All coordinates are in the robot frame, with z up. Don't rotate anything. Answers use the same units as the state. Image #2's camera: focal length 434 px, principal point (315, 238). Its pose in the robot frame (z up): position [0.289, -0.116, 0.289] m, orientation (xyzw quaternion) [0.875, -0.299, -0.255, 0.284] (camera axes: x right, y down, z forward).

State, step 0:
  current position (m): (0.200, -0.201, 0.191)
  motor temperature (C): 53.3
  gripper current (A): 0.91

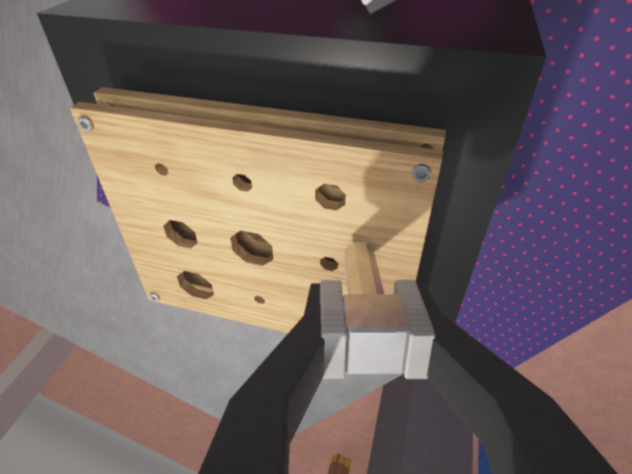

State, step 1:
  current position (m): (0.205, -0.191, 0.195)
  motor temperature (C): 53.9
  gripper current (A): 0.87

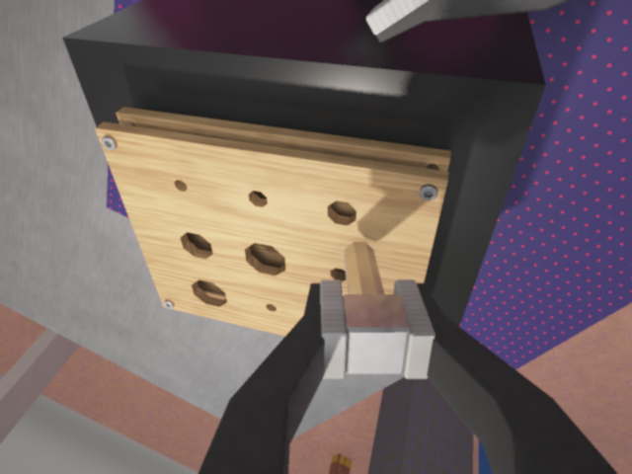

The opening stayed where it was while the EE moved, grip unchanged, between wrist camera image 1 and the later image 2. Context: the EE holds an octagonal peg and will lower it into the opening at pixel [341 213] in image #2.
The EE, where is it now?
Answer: (0.205, -0.191, 0.195)

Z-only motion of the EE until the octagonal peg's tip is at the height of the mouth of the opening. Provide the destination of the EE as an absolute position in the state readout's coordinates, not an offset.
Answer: (0.205, -0.191, 0.187)

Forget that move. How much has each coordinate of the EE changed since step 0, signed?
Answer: (0.005, 0.010, 0.004)
